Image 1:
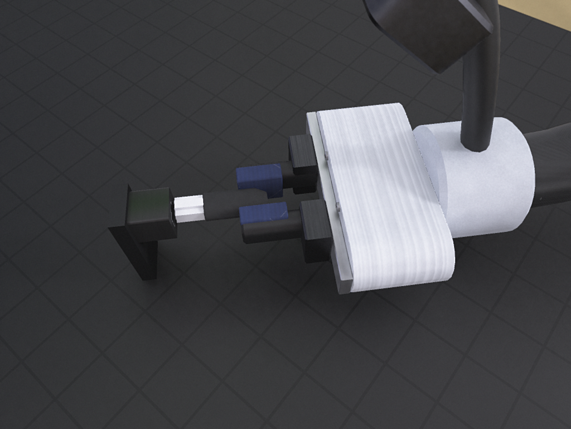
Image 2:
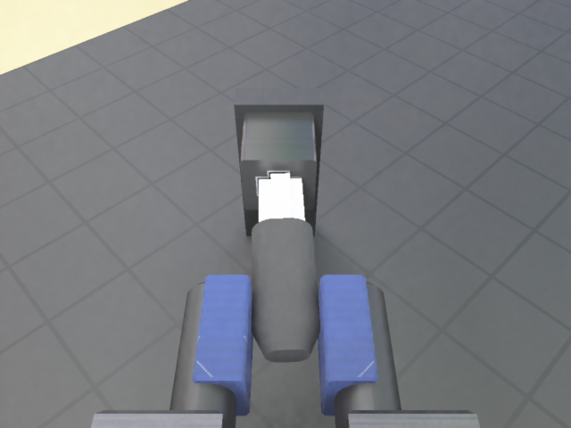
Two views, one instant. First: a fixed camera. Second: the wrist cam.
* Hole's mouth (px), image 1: x=173, y=213
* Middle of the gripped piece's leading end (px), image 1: x=175, y=210
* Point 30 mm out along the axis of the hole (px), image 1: x=229, y=206
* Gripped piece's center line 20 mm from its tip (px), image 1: x=213, y=206
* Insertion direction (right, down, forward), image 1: [-0.99, 0.11, -0.05]
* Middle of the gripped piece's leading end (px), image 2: x=280, y=186
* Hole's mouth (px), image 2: x=278, y=186
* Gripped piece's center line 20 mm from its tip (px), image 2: x=282, y=245
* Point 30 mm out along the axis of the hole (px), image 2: x=277, y=274
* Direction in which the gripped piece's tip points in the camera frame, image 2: [-0.04, -0.79, 0.61]
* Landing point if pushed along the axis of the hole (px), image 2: x=280, y=182
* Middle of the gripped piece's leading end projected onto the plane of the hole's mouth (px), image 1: x=172, y=210
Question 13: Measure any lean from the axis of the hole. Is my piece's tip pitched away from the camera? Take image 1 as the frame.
No.
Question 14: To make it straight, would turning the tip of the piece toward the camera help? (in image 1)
No
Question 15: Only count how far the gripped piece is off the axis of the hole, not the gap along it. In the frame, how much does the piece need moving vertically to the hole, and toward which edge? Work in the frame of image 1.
1.3 mm, toward the bottom edge
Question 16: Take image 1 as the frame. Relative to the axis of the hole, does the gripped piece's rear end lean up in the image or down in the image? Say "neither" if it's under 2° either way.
neither
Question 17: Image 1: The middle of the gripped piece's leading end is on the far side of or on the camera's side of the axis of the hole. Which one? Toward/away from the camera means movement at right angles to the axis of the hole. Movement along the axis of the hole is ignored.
Camera's side
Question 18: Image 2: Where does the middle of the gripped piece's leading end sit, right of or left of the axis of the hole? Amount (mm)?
0.4 mm right
